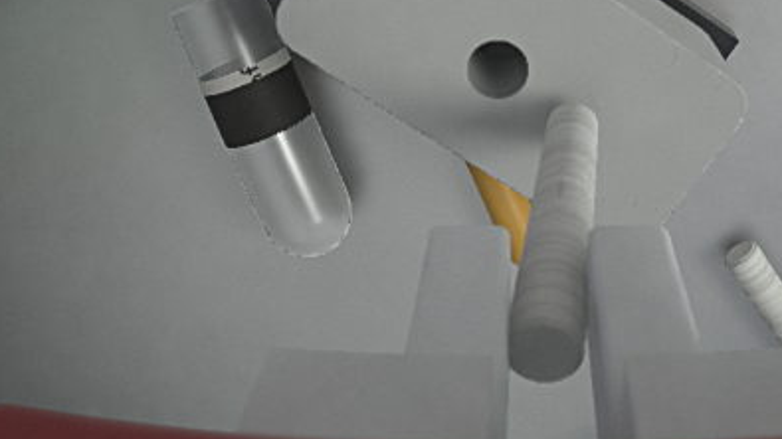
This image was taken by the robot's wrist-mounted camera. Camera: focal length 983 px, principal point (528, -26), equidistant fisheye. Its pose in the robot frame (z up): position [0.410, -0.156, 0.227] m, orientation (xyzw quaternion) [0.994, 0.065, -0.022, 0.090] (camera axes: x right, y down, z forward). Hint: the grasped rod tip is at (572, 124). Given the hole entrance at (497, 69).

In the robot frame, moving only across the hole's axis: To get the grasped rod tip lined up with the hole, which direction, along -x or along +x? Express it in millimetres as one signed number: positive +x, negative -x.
-15.0
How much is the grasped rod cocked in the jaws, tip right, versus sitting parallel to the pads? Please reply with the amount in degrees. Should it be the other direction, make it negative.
+5
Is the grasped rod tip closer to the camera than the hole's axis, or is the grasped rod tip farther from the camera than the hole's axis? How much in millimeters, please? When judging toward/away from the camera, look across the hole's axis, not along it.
farther, 10.2 mm
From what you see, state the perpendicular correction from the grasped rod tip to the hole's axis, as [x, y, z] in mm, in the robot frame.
[-15.0, 7.9, 1.2]
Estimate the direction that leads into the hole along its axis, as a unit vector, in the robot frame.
[-0.06, 0.03, -1.00]
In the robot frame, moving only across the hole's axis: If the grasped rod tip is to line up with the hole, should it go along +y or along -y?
+y
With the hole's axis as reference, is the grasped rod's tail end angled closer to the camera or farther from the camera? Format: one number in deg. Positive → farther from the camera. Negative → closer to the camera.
-1
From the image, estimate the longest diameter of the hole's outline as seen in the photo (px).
62 px
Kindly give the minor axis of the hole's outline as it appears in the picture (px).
58 px
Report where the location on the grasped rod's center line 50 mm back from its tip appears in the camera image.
(556, 250)
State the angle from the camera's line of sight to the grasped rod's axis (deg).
21°
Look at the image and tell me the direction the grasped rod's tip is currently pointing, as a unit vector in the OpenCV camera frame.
[0.09, -0.21, 0.97]
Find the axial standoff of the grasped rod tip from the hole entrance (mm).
3.4 mm
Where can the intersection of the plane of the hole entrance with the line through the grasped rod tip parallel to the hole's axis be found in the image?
(572, 118)
